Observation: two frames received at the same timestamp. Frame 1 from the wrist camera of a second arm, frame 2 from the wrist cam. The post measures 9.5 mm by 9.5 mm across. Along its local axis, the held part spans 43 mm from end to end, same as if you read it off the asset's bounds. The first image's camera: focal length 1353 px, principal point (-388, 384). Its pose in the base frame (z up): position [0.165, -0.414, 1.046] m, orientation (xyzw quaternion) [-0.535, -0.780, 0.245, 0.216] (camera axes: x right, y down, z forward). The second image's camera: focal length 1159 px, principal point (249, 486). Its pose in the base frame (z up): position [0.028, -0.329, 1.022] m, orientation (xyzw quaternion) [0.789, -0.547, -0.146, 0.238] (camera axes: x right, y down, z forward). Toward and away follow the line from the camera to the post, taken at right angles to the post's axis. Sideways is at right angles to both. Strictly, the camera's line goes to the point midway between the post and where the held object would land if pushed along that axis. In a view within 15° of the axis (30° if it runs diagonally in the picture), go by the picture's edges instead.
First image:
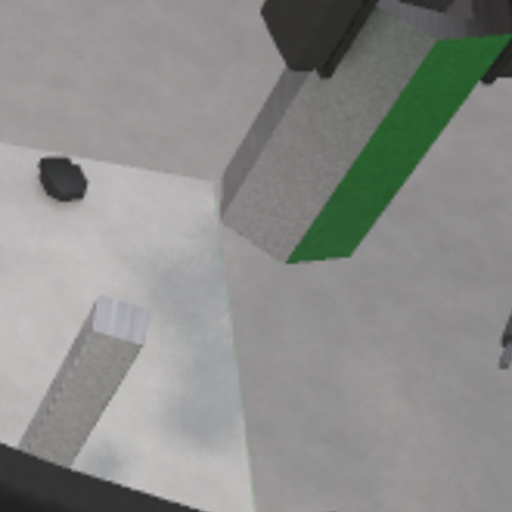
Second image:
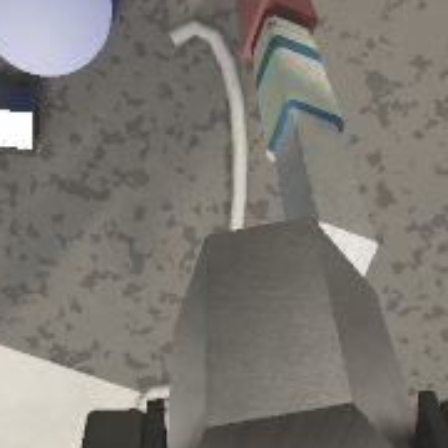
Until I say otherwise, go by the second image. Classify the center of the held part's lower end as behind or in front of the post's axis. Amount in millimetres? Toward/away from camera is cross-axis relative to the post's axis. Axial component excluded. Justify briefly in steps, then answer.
The second image: leading end at (273, 308), post at (335, 261)
The first image: leading end at (284, 216), post at (121, 319)
Let g be the gap along the axis, d the offset away from the second image's camera, and s the offset to the right in the second image
s ≈ -8.7 mm
In the second image it looks 3.2 mm out along the axis: 0.38 g + 0.92 d + 0.06 s = 3.2
In the first image it looks 25.6 mm out along the axis: 0.73 g + 0.47 d - 0.49 s = 25.6
Solving: g = 36.3 mm, d = -10.9 mm
So: in front, 10.9 mm
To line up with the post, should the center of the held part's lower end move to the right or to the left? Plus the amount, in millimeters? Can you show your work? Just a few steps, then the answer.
Leading end at (273, 308), post at (335, 261)
Gap along the axis ≈ 36.0 mm
Pushed straight on, it lands at (261, 203)
Its miss has a component of 61.9 px to the left
Scale that way ≈ 7.09 px/mm
Offset = 61.9 / 7.09 = 8.7 mm
So: right, 8.7 mm
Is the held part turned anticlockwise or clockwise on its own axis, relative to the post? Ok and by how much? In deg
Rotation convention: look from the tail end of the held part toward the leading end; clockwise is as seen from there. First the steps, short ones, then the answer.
Across its leading end, its midline runs from (189, 281) to (355, 335)
Matched to the post, that would run from (190, 279) to (354, 336)
So it's rolled about 1° anticlockwise
So: anticlockwise, 1 deg
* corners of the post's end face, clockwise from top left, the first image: (98, 294), (149, 309), (144, 346), (92, 330)
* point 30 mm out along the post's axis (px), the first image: (188, 202)
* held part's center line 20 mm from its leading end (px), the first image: (347, 119)
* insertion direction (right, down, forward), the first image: [-0.08, 0.61, 0.79]
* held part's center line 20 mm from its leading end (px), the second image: (283, 391)
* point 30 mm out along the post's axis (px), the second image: (358, 353)
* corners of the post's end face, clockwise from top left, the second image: (317, 220), (379, 243), (352, 301), (292, 280)
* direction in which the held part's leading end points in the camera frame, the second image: [-0.03, -0.54, 0.84]
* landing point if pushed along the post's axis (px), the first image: (190, 358)
